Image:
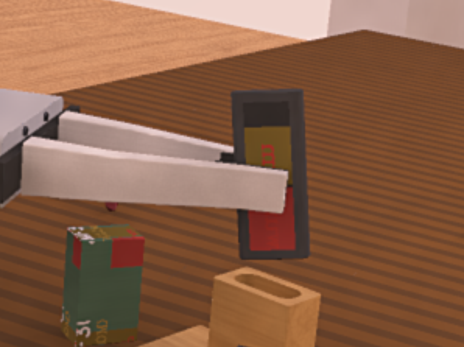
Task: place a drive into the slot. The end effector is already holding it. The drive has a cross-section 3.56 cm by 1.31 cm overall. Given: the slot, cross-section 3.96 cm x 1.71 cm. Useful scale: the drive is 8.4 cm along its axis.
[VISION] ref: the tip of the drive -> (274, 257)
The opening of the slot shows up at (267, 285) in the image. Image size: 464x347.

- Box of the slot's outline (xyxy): [233, 273, 301, 298]
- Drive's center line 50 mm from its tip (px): (270, 158)
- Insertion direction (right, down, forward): [-0.13, 0.94, 0.32]
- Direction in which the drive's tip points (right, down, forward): [0.03, 0.98, 0.21]
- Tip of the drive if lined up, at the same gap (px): (271, 245)
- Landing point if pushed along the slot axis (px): (270, 298)
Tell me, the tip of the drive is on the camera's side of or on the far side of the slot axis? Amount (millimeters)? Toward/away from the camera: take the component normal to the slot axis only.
Unclear from this view: somewhere between 23.0 mm to the camera's side and 13.0 mm to the camera's side. I'd look again from closer, or from another side.
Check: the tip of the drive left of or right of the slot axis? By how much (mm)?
Right, 2.2 mm
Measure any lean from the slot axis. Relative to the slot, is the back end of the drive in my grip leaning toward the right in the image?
No
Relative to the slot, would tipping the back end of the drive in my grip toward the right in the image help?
Yes
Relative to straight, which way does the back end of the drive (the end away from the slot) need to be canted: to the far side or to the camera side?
Camera side
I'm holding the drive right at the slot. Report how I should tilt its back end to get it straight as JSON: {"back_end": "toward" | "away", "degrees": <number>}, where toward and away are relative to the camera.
{"back_end": "toward", "degrees": 6.6}
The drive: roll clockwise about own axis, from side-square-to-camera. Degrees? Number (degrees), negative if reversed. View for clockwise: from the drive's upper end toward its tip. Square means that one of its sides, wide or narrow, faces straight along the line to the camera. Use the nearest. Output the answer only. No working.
7.5
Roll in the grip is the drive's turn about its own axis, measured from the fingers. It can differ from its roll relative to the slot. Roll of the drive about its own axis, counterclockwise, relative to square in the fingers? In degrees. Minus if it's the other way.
0.5
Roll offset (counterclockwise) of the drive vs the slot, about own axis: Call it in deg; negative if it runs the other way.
31.5
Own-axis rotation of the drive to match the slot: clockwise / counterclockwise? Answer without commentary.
Clockwise
